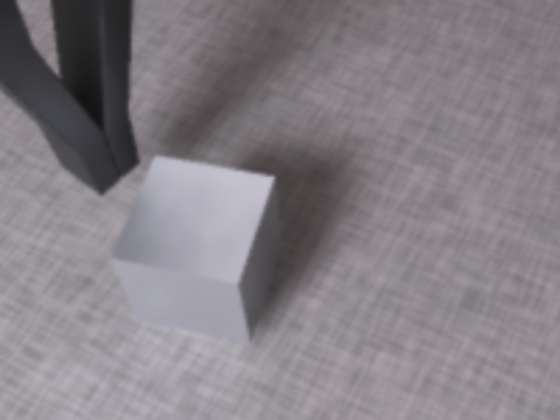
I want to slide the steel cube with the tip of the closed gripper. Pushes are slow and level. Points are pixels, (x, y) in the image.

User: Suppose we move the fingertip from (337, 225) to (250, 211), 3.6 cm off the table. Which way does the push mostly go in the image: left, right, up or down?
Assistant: left

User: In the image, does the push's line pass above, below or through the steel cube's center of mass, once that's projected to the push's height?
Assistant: Above it

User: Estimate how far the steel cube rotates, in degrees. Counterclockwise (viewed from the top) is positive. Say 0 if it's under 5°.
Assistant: 17
